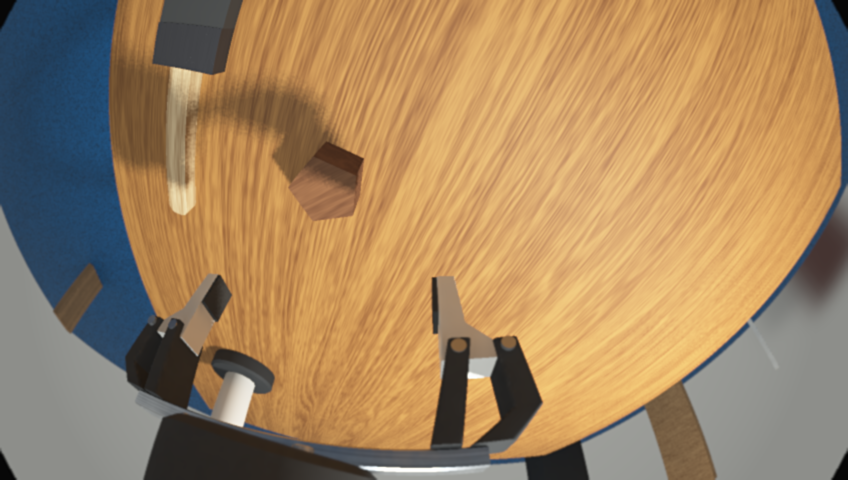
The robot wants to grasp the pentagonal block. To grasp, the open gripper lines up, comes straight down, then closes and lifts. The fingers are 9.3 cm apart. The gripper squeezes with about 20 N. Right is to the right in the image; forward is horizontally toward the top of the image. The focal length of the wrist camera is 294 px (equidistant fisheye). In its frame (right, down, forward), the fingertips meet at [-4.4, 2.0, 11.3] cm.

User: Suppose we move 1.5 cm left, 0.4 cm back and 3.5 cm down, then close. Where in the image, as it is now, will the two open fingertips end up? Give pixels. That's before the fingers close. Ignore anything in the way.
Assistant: [236, 244] and [397, 241]

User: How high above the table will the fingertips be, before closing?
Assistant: 4.0 cm

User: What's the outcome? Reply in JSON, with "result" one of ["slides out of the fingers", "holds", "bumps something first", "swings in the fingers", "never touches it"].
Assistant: {"result": "never touches it"}

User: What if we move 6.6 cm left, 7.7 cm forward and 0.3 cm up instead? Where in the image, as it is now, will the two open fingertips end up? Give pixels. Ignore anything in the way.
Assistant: [81, 154] and [207, 101]

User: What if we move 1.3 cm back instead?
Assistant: [237, 303] and [430, 309]
